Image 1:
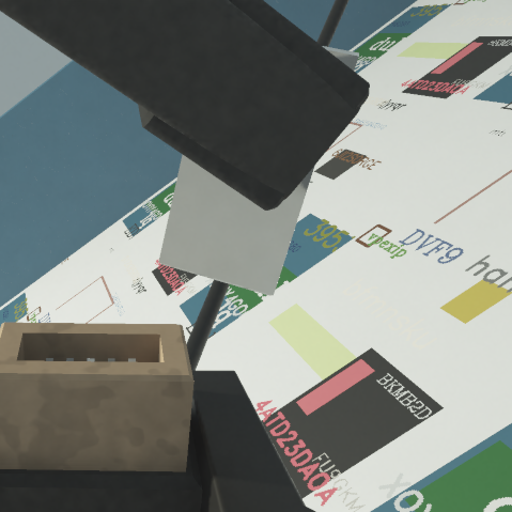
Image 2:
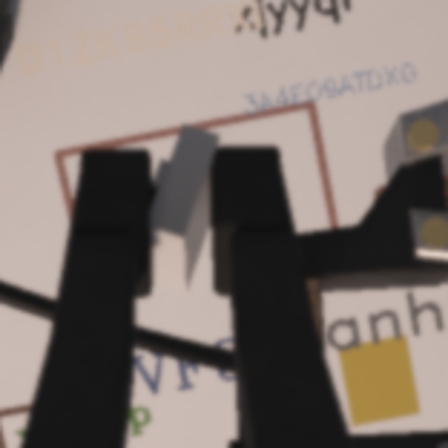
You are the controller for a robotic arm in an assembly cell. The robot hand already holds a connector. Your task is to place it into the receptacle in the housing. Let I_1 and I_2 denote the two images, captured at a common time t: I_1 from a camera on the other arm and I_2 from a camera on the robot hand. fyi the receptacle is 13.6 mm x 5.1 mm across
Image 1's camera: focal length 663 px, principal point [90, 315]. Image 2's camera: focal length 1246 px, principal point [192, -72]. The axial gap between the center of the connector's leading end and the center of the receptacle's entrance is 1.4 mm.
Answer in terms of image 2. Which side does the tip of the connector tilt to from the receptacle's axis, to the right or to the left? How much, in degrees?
1 degree right
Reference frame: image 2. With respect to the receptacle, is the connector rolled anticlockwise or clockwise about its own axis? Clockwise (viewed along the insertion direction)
Clockwise
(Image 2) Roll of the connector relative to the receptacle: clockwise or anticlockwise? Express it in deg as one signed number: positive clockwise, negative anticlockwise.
20
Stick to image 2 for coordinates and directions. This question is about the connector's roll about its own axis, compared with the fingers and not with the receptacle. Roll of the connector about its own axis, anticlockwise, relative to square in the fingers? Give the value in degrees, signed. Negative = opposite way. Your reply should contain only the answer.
-20
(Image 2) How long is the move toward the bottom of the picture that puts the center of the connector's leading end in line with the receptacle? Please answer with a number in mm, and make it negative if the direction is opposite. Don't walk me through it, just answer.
13.7
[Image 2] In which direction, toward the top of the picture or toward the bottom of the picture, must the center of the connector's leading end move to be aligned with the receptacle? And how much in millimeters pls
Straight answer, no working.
13.7 mm down
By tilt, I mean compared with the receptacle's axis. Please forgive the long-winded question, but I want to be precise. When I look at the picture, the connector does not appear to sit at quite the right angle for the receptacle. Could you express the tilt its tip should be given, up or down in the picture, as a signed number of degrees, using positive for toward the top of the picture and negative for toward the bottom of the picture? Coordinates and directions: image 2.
+9°
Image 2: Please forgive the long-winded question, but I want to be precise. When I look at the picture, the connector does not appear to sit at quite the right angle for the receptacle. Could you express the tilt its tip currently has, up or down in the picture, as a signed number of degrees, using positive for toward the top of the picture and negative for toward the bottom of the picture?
-9°
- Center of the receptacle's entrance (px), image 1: [90, 347]
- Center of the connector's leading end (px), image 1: [218, 273]
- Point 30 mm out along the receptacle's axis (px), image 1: [90, 1]
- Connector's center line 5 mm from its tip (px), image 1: [229, 232]
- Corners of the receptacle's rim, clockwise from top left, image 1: [22, 332], [160, 334], [164, 362], [16, 360]
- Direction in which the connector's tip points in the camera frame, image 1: [-0.15, 0.87, 0.47]
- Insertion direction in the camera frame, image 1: [0.00, 0.88, 0.48]
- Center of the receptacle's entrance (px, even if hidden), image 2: [287, 349]
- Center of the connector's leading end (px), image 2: [186, 246]
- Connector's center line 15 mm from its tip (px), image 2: [184, 207]
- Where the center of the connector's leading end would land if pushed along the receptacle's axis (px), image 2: [186, 248]
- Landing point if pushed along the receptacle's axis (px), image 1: [216, 285]
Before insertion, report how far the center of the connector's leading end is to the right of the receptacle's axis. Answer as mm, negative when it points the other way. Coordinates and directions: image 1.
12.7
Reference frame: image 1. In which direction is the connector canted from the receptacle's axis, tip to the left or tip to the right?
Left
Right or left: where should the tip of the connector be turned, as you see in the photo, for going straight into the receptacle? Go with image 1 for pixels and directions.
right
